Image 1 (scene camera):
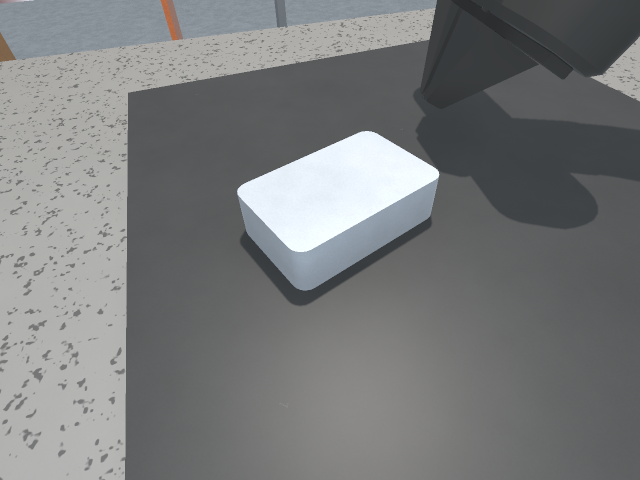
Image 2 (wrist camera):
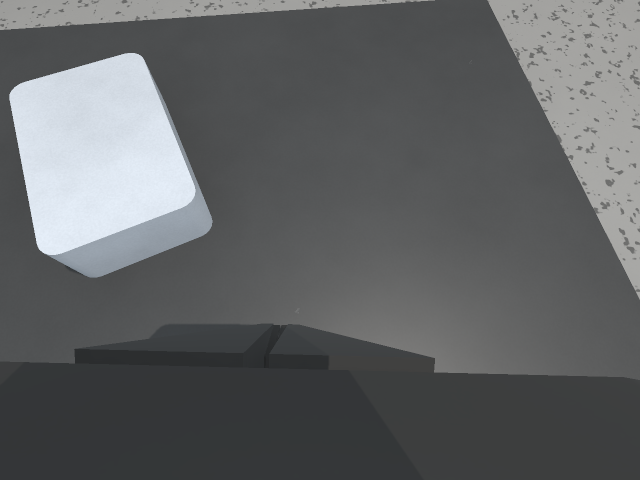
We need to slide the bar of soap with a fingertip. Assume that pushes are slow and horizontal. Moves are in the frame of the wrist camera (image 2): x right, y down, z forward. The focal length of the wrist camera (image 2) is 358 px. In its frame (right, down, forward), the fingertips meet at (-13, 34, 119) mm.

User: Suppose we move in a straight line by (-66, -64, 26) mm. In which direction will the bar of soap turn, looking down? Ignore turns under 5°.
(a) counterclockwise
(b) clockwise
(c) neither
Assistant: c

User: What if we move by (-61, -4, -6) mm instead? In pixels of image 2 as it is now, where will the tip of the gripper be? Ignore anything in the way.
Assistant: (86, 335)
